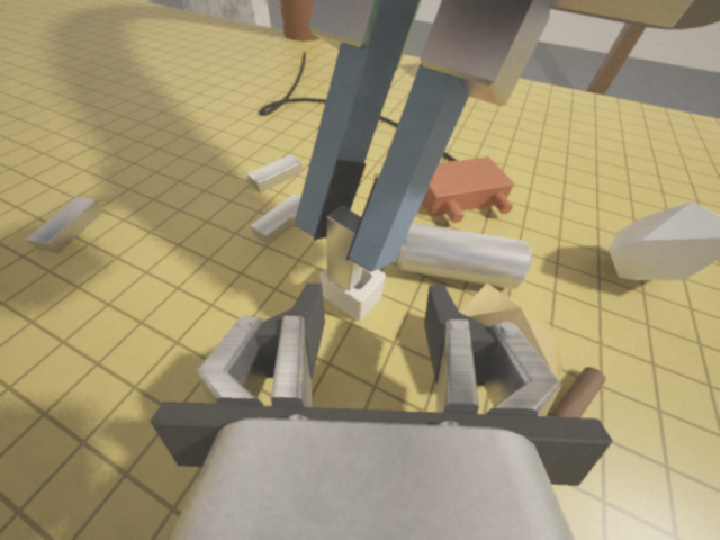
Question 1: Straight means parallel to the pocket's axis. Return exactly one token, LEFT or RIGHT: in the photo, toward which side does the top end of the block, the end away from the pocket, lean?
RIGHT

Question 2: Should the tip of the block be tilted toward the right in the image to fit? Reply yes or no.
yes

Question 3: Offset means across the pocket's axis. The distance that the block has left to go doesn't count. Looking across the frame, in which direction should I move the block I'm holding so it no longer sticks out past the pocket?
To the right.

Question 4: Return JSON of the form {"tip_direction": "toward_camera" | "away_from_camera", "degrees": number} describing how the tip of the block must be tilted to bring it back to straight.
{"tip_direction": "toward_camera", "degrees": 2}

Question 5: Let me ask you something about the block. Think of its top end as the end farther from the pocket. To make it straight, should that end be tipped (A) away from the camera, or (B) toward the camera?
A

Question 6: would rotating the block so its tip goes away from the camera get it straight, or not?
no

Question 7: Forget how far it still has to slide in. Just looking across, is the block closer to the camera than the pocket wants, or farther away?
closer
